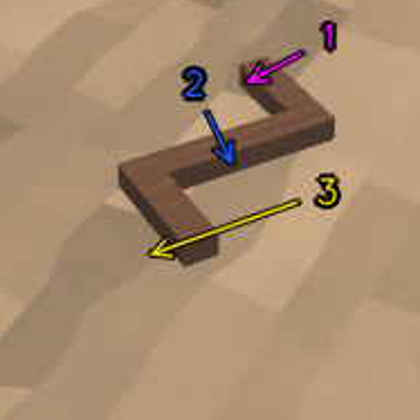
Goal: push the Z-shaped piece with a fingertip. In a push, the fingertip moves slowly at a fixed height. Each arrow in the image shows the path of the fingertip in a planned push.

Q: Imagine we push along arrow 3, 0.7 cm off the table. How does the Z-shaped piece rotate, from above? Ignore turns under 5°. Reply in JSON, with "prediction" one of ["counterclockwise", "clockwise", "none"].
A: {"prediction": "clockwise"}
